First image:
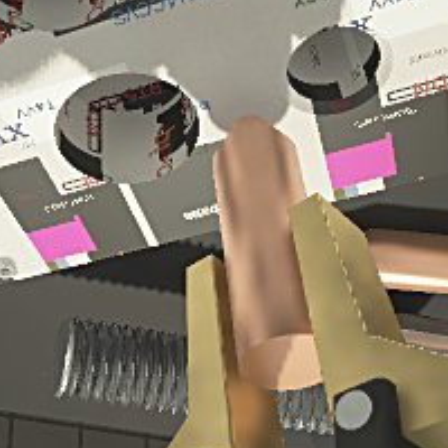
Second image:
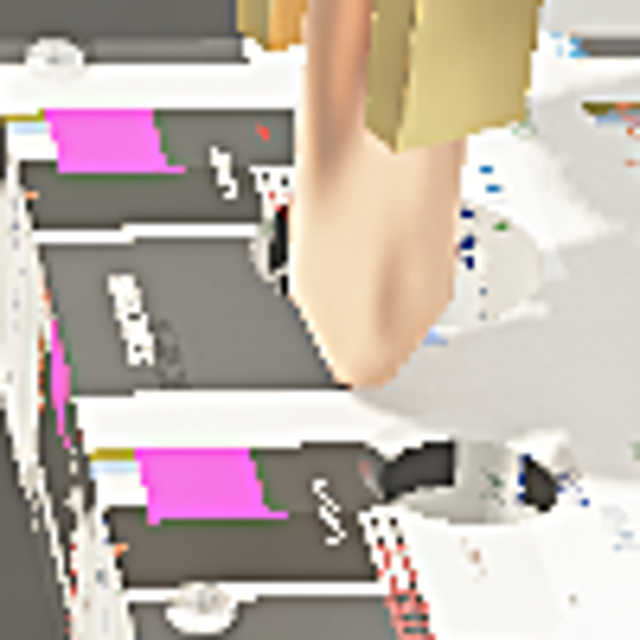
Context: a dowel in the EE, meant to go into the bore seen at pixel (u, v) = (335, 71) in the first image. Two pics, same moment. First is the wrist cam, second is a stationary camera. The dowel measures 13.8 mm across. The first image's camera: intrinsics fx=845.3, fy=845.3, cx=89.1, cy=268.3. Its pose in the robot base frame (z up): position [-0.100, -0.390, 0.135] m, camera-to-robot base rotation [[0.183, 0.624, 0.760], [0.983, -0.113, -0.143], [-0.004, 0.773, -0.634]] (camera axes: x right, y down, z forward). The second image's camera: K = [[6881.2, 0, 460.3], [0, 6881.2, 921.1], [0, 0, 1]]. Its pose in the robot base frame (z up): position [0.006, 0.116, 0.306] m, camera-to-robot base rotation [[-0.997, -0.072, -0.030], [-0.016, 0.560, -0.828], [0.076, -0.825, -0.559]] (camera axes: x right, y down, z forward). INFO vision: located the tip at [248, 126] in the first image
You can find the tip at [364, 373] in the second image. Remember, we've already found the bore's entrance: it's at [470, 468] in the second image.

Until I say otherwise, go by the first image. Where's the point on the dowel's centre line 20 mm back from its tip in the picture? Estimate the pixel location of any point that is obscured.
[263, 211]

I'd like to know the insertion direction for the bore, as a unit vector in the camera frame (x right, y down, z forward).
[0.00, -0.77, 0.63]

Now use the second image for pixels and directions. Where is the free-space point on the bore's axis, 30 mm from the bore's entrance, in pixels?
[499, 140]

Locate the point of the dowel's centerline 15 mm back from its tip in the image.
[376, 213]

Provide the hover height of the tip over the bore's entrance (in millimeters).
0

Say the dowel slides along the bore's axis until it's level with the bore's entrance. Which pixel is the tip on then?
[364, 374]

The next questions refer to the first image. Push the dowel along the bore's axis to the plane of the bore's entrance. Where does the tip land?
[248, 126]

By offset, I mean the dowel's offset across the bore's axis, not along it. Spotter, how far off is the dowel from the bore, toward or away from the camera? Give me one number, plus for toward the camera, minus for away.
-7 mm

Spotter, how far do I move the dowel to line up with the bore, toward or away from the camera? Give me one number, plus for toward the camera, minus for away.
+7 mm
